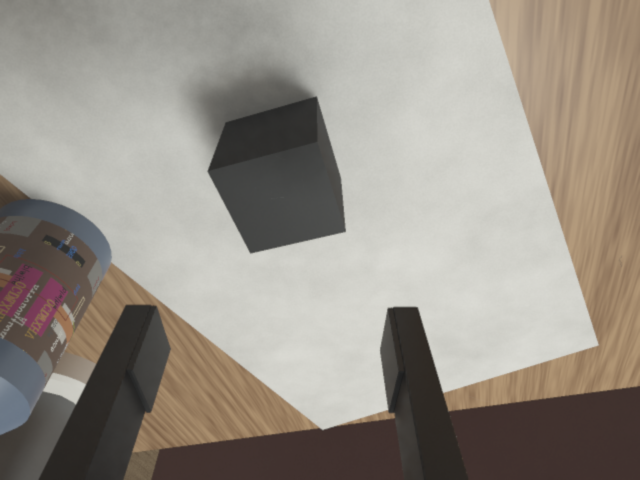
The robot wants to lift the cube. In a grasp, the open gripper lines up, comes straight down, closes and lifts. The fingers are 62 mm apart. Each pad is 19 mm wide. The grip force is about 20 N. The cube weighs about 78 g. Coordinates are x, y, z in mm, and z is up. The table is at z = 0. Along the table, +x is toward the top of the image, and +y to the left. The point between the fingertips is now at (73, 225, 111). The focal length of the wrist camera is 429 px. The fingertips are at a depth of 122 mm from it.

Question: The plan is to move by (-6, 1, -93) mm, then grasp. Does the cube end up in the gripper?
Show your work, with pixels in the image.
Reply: Open fingertips: (220, 174) and (355, 176)
Their height above the table: 18 mm
Way in: clear.
The fingers overlap it by 26 mm from their tips.
Width at the pads: 51 mm
Once gripped, the pads press on it about 10° from head-on.
Weight: about 78 g
Center of mass: (283, 175), 2 mm horizontally from the middle of where it's gripped
The pads can hold that.
Answer: Yes.

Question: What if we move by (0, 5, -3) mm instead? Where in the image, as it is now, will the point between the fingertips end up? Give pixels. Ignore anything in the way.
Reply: (257, 320)

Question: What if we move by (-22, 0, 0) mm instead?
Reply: (279, 372)

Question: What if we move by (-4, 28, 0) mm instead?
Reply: (178, 338)

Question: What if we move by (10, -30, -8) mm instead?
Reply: (380, 281)

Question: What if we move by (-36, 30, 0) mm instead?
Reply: (193, 396)

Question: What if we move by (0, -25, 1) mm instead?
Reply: (363, 331)

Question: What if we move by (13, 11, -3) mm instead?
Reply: (230, 287)
